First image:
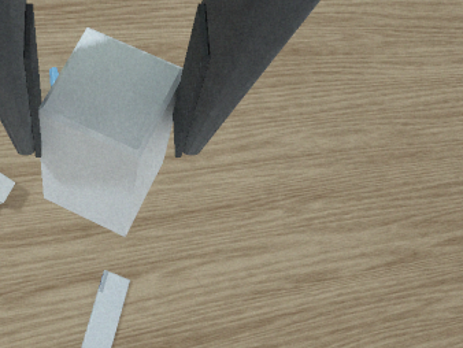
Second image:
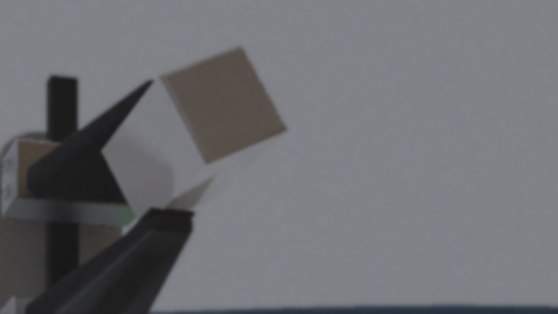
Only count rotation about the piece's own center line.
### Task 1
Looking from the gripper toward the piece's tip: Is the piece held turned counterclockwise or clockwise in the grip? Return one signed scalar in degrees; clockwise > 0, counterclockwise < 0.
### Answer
27.0
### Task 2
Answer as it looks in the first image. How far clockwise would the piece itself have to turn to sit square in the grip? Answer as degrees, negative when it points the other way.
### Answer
-27.0
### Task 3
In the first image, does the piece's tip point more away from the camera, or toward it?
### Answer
away
